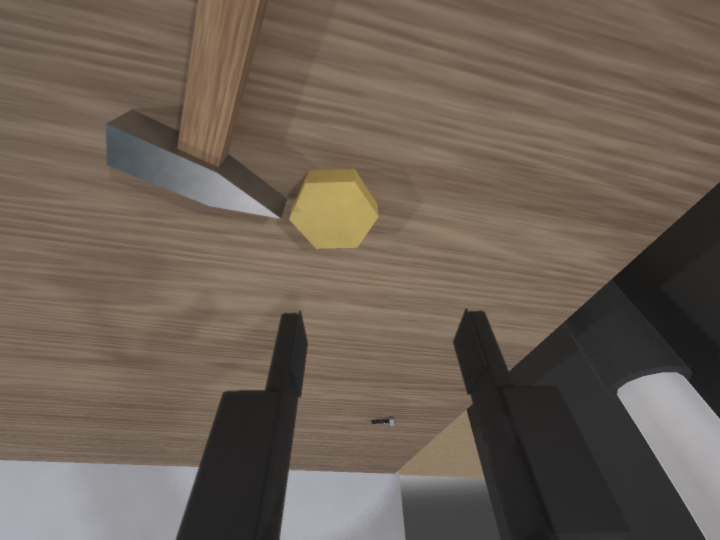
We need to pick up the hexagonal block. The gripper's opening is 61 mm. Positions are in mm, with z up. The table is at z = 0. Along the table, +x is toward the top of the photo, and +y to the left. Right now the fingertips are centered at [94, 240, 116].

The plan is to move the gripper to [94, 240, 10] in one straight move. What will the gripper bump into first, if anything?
The hexagonal block

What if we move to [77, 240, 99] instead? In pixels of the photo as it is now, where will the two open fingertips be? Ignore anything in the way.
[313, 318] and [441, 317]

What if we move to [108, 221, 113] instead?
[352, 297] and [516, 295]

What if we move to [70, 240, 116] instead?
[311, 359] and [446, 357]

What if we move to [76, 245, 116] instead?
[298, 352] and [437, 350]

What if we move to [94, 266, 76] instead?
[260, 260] and [384, 259]

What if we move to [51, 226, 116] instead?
[344, 378] and [466, 377]

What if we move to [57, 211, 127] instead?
[376, 394] and [509, 393]

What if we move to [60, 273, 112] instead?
[244, 363] and [371, 361]
